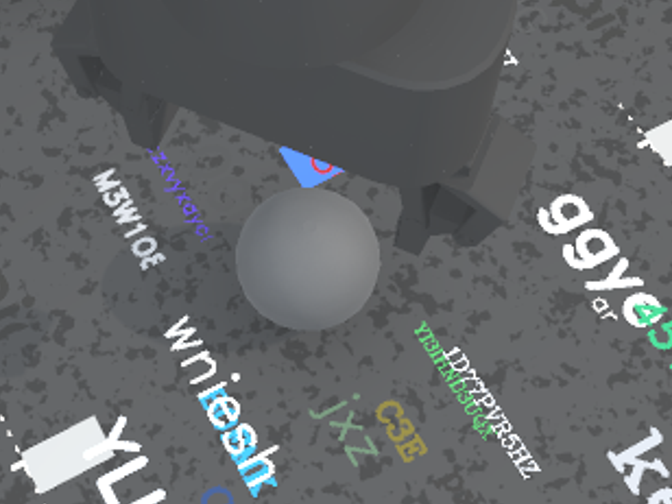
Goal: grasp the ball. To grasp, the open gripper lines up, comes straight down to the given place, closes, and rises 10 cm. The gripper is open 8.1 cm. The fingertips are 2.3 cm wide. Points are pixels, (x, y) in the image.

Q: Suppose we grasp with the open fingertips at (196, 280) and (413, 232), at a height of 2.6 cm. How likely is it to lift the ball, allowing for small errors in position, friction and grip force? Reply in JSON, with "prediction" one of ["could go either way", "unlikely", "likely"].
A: {"prediction": "likely"}
